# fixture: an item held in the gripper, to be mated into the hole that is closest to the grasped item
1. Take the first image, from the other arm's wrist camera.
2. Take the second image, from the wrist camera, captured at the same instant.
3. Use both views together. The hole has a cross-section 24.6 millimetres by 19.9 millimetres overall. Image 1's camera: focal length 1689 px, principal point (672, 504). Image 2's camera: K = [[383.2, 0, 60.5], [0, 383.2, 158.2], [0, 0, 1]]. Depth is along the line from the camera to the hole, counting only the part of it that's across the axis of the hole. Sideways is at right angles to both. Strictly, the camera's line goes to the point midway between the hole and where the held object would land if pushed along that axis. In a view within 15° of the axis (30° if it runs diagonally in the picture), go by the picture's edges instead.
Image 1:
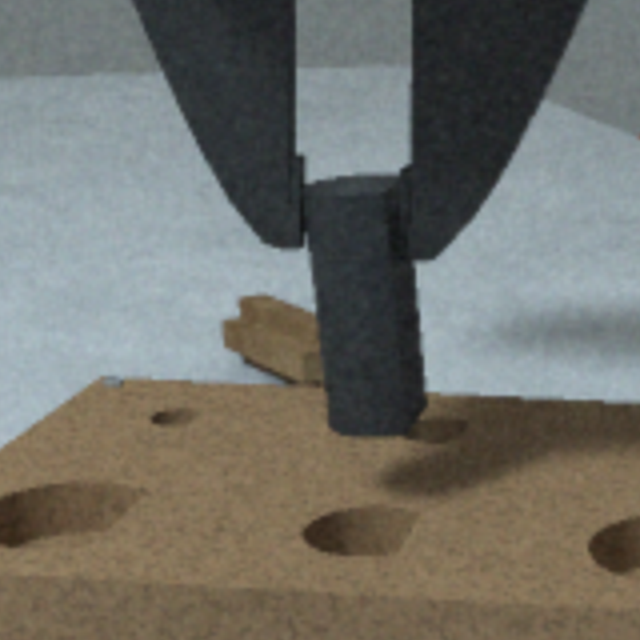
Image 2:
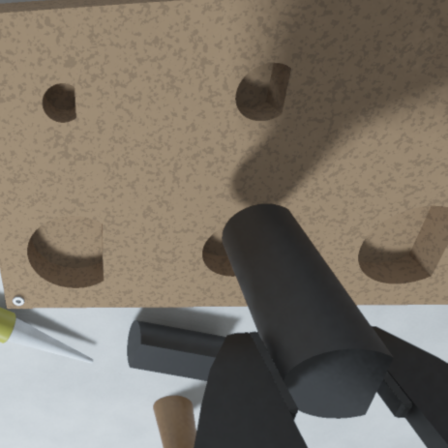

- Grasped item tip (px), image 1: (386, 420)
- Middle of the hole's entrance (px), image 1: (370, 530)
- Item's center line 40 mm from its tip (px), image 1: (365, 214)
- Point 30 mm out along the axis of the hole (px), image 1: (362, 375)
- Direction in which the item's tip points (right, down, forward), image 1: [0.04, 0.93, 0.36]
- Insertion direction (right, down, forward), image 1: [-0.02, 0.93, 0.36]
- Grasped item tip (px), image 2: (260, 234)
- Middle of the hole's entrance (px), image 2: (237, 250)
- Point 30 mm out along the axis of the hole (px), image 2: (275, 322)
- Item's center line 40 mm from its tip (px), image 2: (328, 359)
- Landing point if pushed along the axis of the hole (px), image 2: (242, 205)
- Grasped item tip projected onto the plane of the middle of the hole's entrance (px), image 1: (389, 492)
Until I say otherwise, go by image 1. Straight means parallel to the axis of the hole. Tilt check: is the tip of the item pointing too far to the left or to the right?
right
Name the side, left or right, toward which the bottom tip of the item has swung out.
right
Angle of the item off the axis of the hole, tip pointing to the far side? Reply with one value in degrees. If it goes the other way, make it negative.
-1
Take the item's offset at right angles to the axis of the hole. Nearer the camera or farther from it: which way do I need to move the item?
Nearer the camera.
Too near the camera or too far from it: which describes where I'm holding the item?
Too far from it.
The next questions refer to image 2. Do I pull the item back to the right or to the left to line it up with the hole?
left
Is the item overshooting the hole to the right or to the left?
right
